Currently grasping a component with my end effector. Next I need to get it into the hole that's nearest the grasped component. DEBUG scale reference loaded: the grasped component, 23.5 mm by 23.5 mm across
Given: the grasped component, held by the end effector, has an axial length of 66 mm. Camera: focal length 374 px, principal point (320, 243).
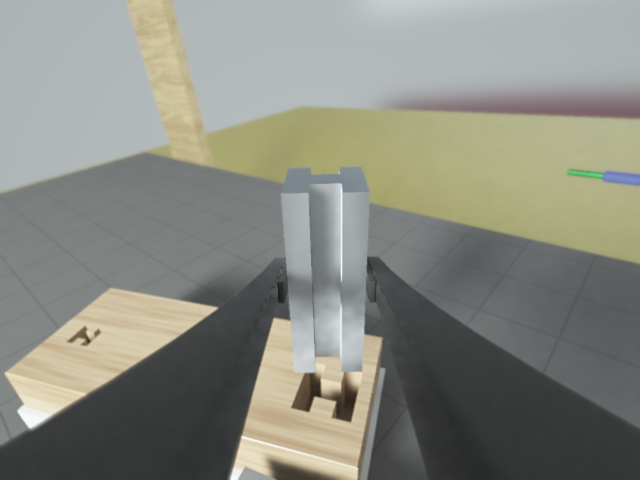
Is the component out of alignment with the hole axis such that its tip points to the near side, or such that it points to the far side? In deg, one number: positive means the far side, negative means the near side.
-3
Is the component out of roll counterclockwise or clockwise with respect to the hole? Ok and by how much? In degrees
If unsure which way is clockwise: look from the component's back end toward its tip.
15° counterclockwise
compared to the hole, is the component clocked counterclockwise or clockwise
counterclockwise
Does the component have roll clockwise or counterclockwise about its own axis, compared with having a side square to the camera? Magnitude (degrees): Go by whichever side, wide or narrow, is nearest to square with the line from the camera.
0°
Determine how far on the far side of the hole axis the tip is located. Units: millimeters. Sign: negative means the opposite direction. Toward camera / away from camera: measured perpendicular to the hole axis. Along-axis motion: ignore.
+0.1
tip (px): (327, 348)
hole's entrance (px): (328, 389)
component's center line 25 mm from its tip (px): (327, 293)
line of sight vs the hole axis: 38°
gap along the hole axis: 23.2 mm
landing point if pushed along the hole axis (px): (328, 389)
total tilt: 3°
